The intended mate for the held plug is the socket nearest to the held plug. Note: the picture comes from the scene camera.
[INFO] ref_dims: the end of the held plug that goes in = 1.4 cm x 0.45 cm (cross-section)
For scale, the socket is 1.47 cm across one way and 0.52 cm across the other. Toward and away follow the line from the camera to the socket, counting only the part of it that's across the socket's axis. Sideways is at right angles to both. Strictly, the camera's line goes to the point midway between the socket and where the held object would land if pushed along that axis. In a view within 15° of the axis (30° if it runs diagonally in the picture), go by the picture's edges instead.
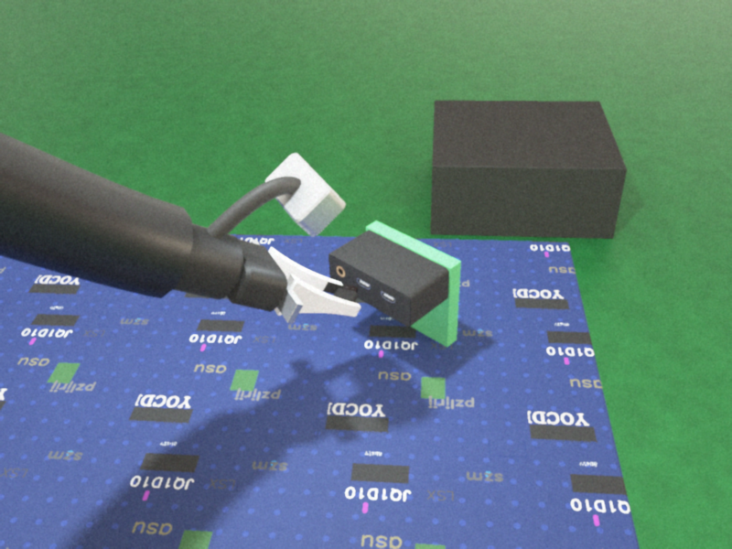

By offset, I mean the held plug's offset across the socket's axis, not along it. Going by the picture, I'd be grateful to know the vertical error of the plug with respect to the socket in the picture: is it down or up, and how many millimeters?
Up, 3.6 mm
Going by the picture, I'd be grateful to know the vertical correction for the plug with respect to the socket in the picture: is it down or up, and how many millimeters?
Down, 3.6 mm
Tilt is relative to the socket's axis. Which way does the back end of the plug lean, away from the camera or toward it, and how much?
Toward the camera, 16 degrees.
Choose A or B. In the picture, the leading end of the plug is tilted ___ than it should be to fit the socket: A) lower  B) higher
B
